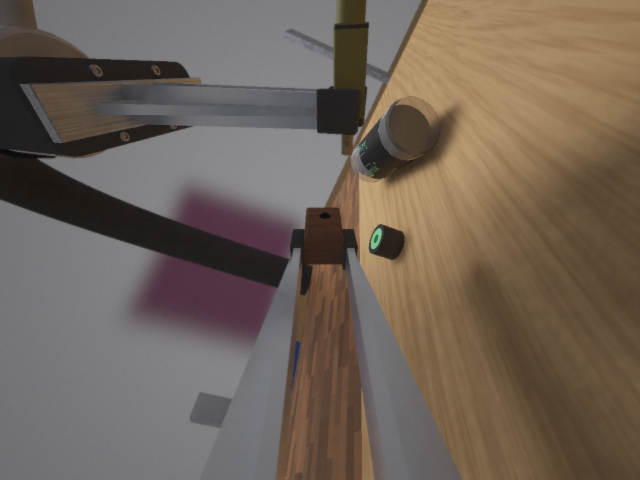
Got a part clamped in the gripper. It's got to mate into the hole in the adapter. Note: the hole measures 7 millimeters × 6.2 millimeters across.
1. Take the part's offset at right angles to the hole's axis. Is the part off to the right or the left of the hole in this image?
The right

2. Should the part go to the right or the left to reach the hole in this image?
The left

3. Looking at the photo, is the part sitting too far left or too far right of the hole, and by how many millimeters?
Too far right, 10.1 mm

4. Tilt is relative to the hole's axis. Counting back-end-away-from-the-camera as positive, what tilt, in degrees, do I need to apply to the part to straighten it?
-3 degrees

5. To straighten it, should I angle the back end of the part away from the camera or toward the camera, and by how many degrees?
Toward the camera, 3 degrees

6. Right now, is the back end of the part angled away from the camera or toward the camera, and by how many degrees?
Away from the camera, 3 degrees

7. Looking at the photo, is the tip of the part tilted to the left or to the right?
To the right.

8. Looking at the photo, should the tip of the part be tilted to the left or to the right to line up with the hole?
To the left.
